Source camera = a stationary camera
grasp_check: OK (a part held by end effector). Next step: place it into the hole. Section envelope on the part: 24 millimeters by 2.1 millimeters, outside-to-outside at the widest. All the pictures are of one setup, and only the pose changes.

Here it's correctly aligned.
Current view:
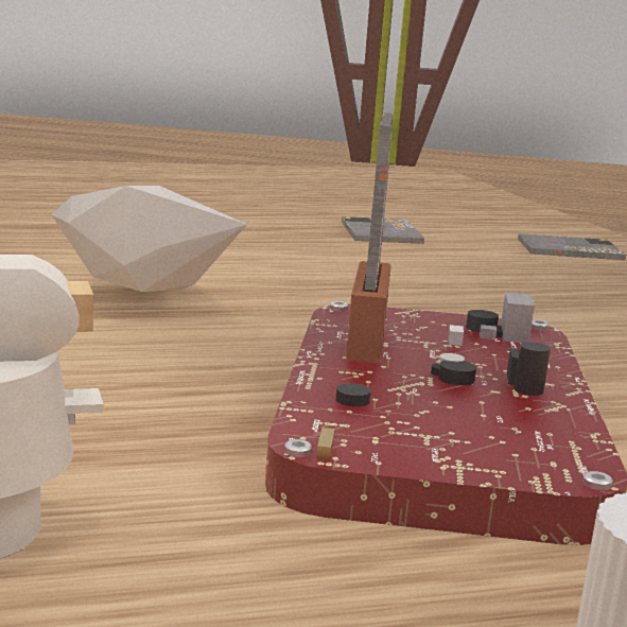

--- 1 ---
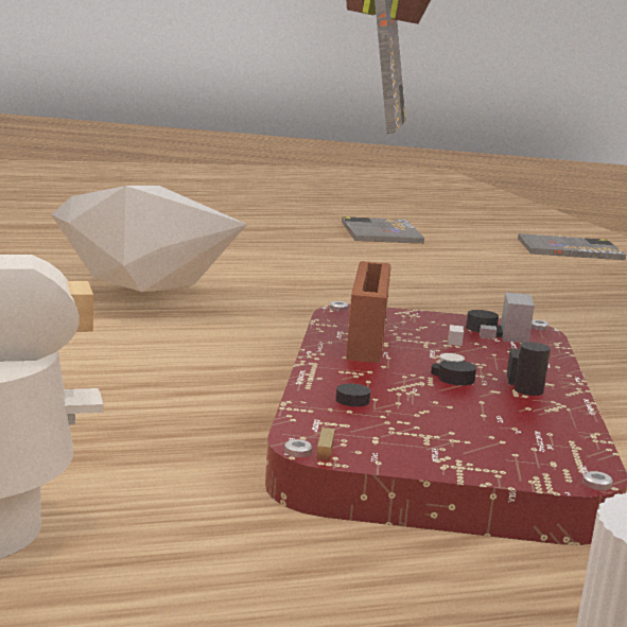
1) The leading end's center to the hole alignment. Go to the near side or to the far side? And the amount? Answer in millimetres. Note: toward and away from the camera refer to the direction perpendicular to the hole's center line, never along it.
Near side, 28.3 mm

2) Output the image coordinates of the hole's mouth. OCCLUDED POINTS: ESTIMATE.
(372, 277)

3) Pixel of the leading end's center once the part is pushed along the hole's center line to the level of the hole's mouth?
(384, 249)

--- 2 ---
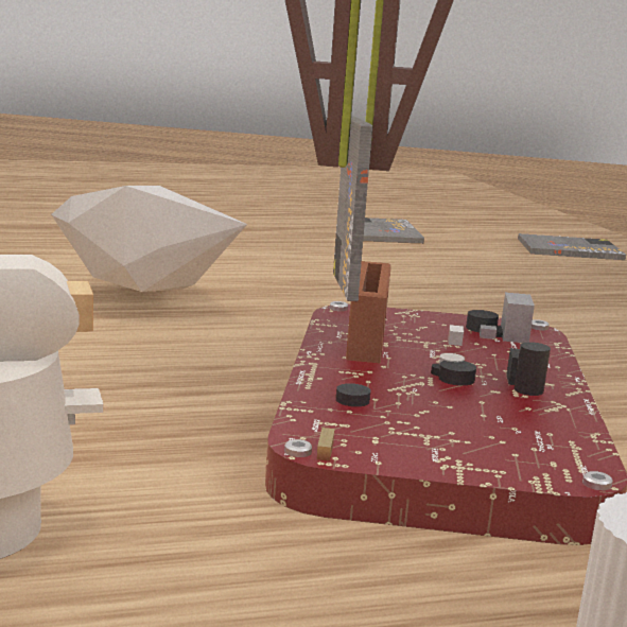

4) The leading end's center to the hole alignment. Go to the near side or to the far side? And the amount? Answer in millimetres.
Far side, 12.9 mm

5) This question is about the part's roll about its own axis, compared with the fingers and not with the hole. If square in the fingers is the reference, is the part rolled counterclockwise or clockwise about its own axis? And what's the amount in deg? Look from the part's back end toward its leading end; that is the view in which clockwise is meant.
Counterclockwise, 11°

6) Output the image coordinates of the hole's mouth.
(372, 277)

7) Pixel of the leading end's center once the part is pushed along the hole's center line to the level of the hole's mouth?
(344, 290)

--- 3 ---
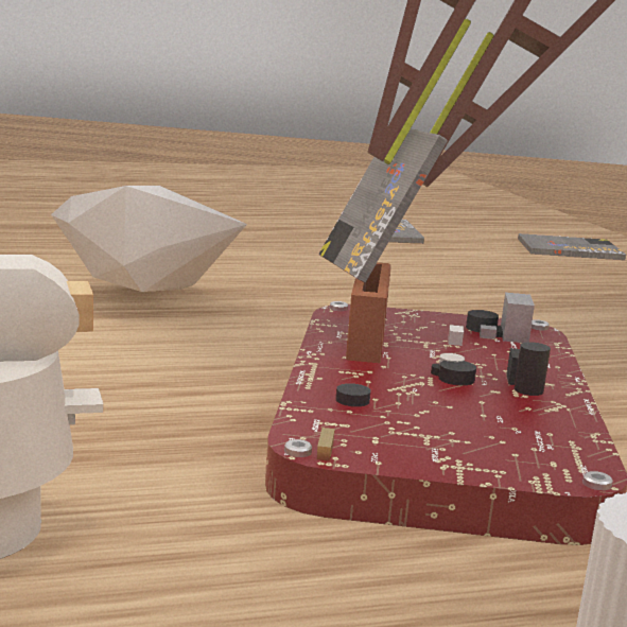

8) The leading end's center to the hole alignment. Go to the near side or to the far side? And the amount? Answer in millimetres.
Near side, 1.7 mm

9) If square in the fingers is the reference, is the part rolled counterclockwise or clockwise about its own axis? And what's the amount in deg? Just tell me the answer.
Counterclockwise, 23°

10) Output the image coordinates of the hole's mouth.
(372, 277)

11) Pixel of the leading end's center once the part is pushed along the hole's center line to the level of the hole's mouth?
(340, 272)

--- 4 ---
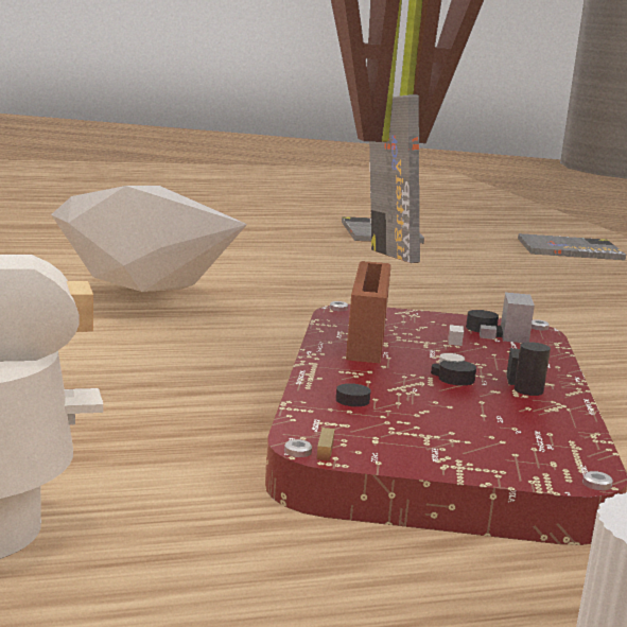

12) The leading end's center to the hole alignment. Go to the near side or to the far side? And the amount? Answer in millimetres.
Near side, 2.2 mm

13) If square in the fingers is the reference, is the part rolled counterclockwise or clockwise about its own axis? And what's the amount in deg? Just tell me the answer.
0°

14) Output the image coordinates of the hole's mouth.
(372, 277)

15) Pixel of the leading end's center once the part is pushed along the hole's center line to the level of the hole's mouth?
(392, 276)
